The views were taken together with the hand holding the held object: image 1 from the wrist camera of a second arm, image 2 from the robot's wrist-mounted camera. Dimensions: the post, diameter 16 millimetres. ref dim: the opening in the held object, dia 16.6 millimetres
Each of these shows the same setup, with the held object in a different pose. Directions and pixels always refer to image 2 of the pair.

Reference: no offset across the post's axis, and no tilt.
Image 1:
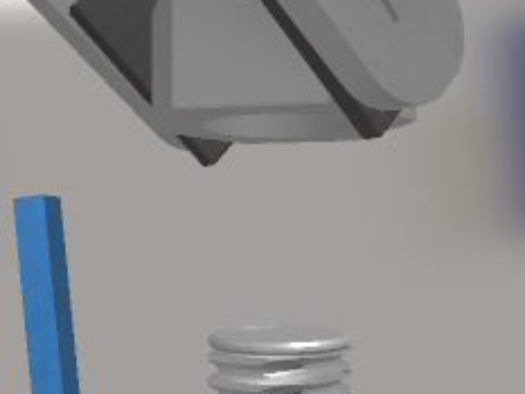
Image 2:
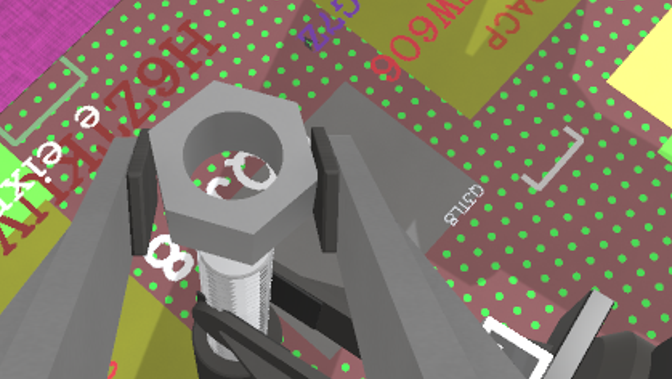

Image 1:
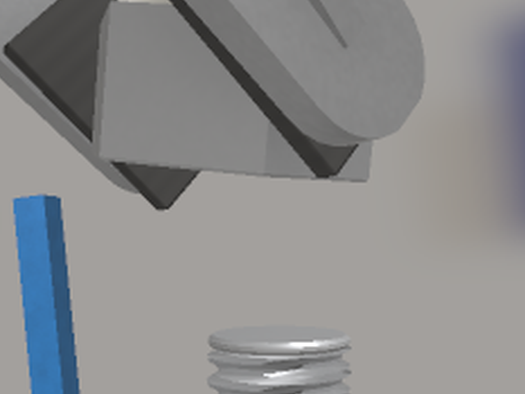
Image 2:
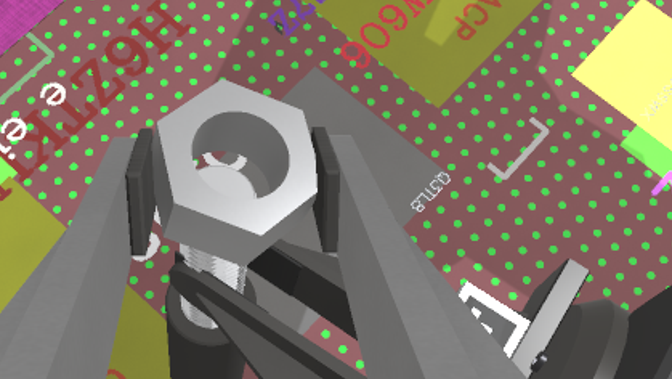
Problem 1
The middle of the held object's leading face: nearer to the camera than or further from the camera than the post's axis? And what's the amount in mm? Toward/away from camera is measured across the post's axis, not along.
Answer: Nearer, 7.4 mm
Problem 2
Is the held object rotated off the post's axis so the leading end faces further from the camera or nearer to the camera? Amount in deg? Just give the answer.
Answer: Nearer, 1°
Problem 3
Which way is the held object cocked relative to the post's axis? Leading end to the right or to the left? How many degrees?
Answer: Left, 9°
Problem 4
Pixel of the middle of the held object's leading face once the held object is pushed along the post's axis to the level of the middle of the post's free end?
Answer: (222, 232)
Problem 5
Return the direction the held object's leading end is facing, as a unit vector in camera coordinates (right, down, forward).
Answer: [-0.24, 0.38, 0.89]
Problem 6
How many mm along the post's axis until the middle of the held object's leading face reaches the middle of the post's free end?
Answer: 17.5 mm

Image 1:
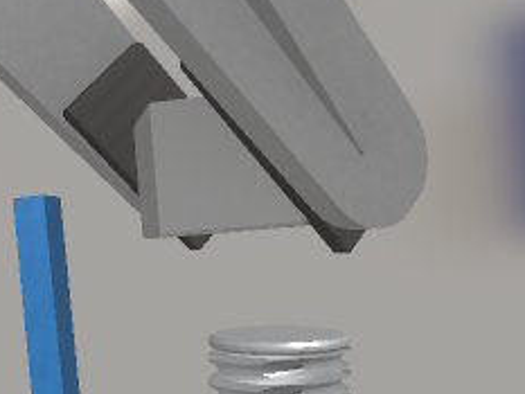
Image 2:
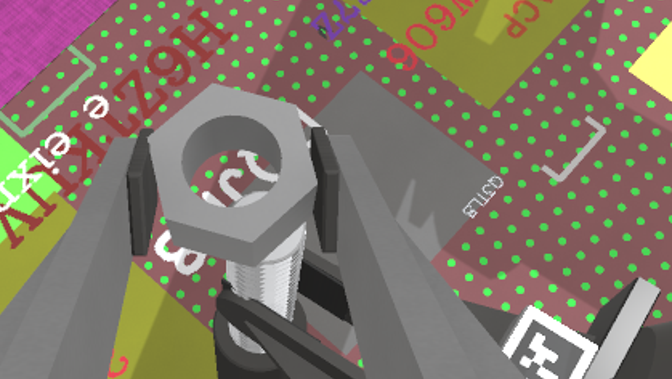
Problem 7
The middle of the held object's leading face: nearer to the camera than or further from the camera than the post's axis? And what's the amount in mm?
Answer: Further, 1.3 mm
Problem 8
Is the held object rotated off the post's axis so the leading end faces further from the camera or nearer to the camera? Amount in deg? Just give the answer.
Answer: Further, 4°
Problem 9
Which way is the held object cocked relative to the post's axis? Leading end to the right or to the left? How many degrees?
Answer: Right, 2°
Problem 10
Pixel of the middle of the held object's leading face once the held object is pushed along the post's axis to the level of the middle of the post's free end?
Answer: (236, 219)
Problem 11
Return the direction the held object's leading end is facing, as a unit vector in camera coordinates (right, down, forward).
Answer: [0.01, 0.30, 0.95]
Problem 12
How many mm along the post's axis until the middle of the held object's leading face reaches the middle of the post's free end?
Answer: 11.4 mm

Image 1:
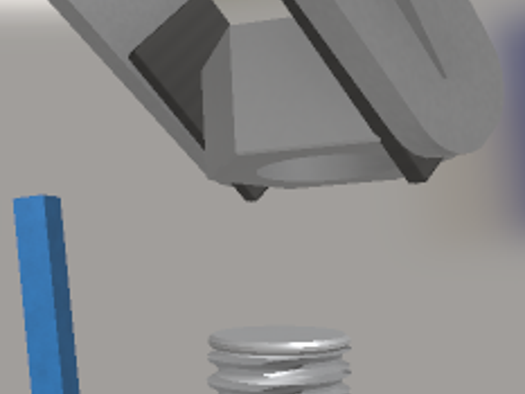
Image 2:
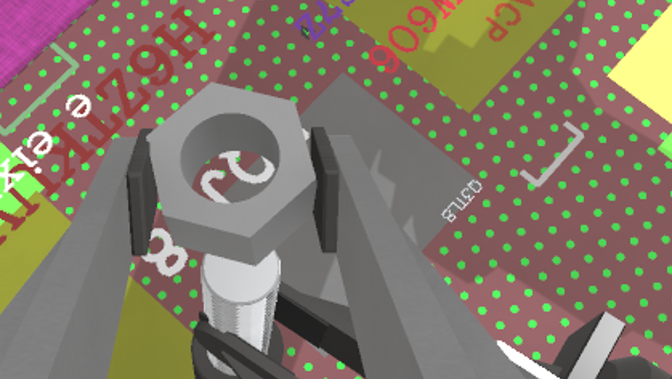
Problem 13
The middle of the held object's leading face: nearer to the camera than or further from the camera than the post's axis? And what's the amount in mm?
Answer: Further, 7.5 mm
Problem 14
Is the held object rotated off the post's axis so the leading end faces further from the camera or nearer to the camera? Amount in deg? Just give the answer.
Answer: 0°
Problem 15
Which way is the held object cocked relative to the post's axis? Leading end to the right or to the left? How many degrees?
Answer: Right, 6°
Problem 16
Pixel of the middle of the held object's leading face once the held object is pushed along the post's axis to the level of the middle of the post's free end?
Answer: (236, 231)
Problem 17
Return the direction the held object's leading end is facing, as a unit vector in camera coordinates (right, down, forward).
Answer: [0.05, 0.34, 0.94]
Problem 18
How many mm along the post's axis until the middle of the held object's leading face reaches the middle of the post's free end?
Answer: 18.4 mm

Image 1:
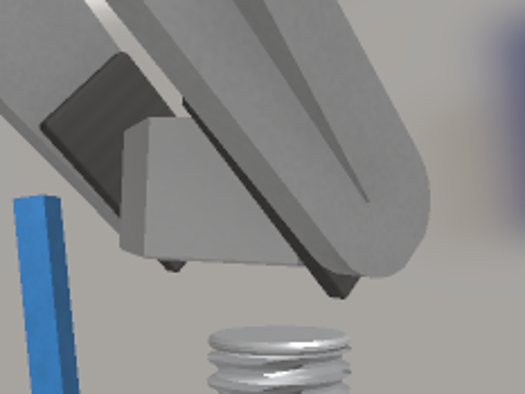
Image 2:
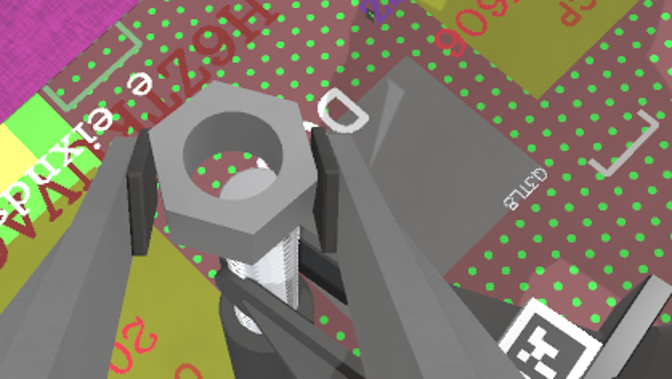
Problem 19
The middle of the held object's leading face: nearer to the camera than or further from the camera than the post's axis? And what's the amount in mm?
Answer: Nearer, 1.2 mm
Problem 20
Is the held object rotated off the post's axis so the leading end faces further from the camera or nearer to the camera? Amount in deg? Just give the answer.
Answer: Nearer, 1°
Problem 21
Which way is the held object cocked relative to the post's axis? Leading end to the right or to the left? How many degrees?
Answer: Left, 3°
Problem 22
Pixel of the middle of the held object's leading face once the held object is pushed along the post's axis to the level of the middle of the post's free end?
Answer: (236, 211)
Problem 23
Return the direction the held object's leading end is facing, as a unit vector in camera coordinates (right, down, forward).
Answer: [-0.03, 0.38, 0.93]
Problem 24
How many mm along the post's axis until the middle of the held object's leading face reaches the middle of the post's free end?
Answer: 8.3 mm

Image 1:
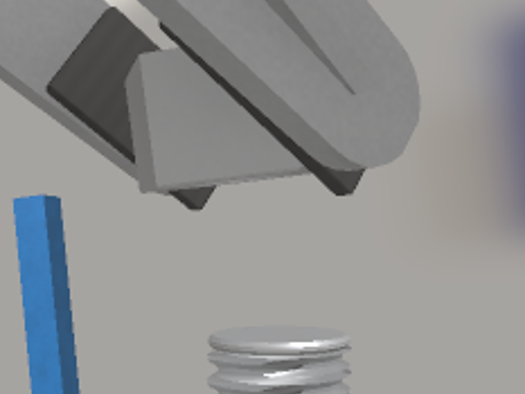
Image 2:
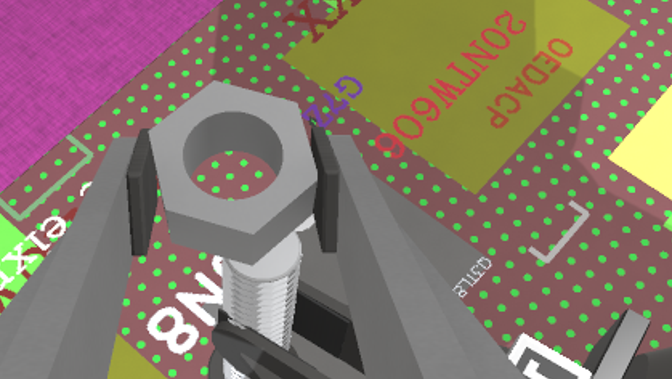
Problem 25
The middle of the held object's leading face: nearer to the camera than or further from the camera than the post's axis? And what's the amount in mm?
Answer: Further, 0.7 mm
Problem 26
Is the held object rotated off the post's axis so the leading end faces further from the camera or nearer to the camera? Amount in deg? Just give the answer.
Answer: Further, 8°
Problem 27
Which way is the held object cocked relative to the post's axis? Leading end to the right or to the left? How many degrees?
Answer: Right, 1°
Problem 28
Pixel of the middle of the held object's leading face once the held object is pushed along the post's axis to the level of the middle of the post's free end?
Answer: (233, 242)
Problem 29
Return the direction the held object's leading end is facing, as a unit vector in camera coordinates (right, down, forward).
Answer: [-0.03, 0.38, 0.93]
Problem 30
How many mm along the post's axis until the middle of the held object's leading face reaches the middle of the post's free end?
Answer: 17.3 mm
